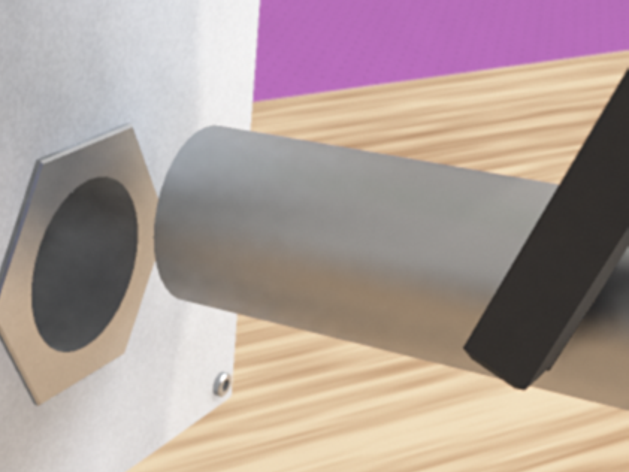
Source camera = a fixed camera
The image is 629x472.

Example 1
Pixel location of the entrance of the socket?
(87, 265)
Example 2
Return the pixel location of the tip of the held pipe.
(203, 214)
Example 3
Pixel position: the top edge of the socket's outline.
(112, 178)
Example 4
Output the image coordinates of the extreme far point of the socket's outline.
(131, 276)
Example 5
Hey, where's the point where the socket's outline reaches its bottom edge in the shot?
(62, 352)
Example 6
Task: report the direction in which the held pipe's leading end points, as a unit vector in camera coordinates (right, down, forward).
[-0.83, -0.22, 0.52]
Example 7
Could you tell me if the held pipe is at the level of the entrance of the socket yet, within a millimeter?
no
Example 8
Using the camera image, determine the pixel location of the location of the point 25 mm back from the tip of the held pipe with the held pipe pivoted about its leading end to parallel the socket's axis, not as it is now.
(344, 252)
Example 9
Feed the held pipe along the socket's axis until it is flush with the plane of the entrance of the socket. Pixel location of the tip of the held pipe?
(141, 196)
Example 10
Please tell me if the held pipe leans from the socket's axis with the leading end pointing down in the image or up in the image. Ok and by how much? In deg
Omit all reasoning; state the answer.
3° down
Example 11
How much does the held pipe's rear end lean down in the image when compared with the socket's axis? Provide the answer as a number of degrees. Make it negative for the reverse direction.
-3
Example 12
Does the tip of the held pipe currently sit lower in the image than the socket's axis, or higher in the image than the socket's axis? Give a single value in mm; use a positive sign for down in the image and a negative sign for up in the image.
-12.9
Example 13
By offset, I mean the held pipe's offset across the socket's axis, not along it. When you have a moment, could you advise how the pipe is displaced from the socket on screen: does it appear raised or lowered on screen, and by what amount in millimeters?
Raised, 12.9 mm
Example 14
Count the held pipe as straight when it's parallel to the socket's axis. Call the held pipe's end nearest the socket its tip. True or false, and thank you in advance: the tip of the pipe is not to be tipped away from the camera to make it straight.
True
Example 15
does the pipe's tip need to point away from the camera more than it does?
no
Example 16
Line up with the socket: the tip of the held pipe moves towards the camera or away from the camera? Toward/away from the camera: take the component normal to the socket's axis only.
towards
